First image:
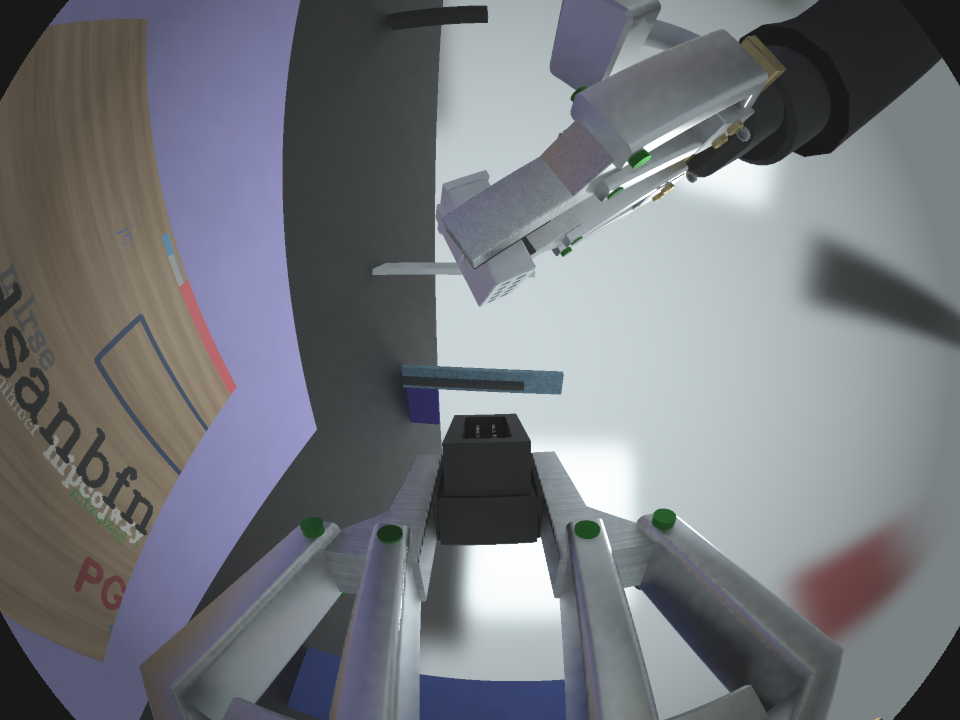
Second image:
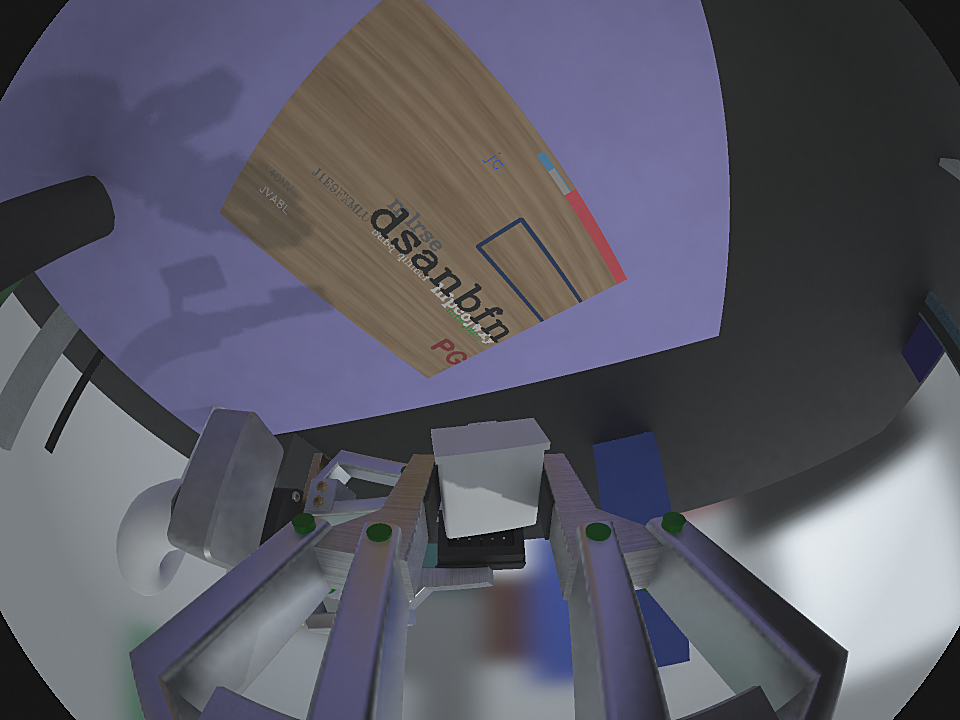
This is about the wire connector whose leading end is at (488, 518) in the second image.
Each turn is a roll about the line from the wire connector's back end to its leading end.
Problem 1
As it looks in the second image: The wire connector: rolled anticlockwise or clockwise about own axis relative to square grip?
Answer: Anticlockwise
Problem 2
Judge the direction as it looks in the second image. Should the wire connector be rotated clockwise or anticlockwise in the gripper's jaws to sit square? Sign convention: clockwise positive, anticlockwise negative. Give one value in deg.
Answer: +13
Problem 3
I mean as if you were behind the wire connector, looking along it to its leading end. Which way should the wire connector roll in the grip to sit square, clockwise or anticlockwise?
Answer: Clockwise
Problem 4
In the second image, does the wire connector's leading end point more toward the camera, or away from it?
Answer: Away
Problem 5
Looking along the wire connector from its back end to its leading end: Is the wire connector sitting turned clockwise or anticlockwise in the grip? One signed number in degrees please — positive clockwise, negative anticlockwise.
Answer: -13
